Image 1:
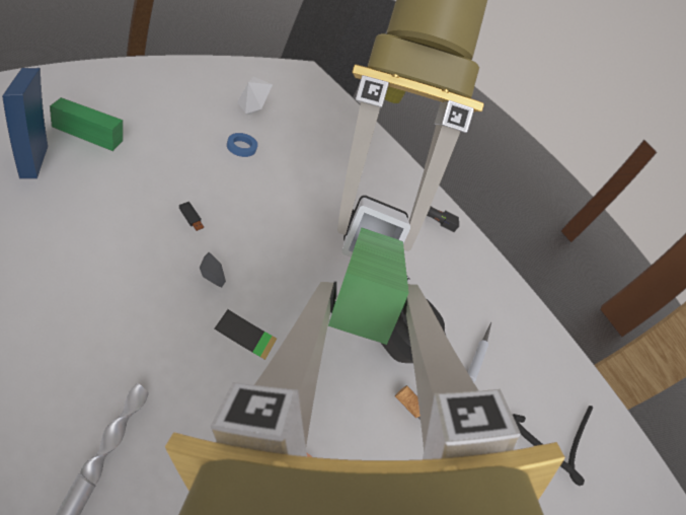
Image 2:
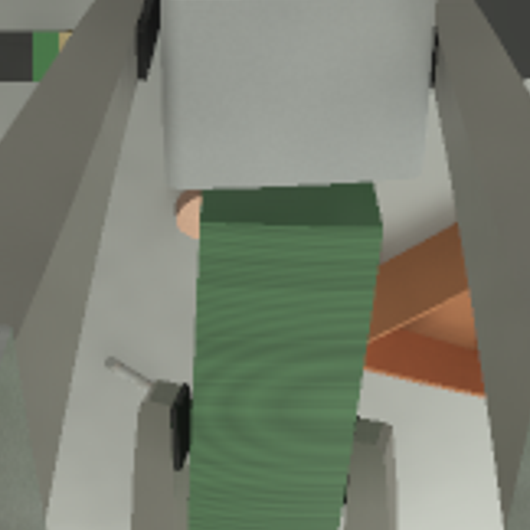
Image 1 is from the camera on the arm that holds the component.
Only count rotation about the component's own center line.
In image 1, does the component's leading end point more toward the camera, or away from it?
Away

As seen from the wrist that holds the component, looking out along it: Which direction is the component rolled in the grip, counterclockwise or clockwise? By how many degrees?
Clockwise, 17°

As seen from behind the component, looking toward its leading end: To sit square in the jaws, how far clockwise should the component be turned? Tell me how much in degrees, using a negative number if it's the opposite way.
-17

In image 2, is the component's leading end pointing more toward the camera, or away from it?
Toward

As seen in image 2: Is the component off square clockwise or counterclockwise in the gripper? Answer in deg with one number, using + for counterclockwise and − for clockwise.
+17
